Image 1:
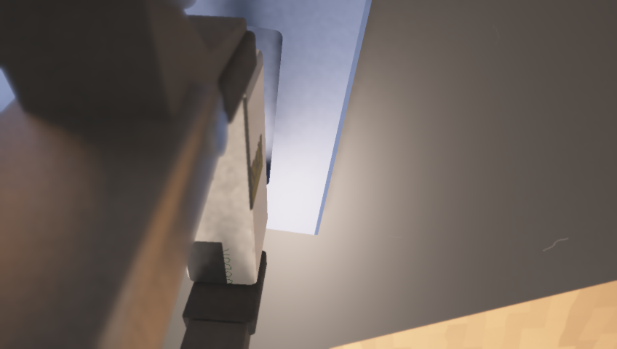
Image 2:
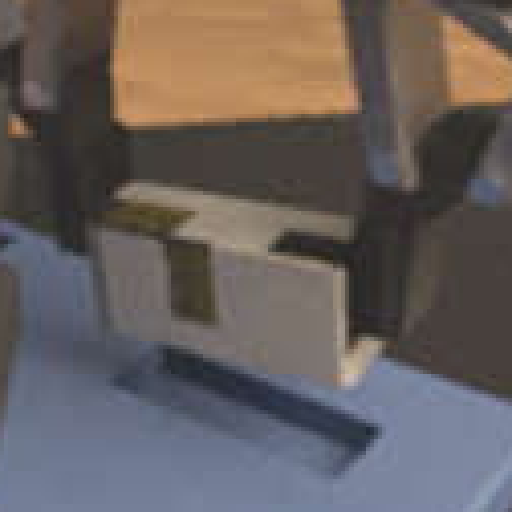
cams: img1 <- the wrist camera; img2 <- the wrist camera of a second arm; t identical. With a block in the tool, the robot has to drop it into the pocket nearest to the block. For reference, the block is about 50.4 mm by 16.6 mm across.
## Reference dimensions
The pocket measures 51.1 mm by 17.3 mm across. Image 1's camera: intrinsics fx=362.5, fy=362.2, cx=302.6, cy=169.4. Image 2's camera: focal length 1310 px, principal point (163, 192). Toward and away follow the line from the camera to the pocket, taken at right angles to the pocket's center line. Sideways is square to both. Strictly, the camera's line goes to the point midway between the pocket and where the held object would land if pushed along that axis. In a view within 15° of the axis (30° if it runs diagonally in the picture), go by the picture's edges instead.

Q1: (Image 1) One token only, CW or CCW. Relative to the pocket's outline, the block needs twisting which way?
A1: CW
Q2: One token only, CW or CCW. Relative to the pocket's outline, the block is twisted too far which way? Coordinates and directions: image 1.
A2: CCW
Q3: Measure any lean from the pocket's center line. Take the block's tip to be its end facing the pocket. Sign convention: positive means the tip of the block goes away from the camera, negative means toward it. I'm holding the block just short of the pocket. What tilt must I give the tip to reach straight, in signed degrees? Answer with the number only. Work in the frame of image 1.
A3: -4
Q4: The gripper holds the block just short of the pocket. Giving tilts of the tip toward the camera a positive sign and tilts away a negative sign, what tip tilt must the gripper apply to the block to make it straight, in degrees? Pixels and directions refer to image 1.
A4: +4°
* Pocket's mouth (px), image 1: (245, 116)
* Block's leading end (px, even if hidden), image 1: (233, 146)
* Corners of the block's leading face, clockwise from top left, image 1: (188, 46), (260, 50), (266, 220), (213, 217)
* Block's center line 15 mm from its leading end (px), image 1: (220, 181)
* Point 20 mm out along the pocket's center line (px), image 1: (230, 156)
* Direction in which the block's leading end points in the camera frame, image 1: [0.04, -0.57, 0.82]
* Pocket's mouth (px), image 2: (241, 405)
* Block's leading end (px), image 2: (238, 335)
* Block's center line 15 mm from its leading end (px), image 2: (231, 261)
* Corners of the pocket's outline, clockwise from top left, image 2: (104, 383), (159, 339), (386, 428), (336, 482)
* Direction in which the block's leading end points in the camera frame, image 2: [0.10, 0.90, 0.43]
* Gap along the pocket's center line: 15.7 mm
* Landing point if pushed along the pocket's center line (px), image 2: (240, 405)
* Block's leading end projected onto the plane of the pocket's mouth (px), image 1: (245, 115)
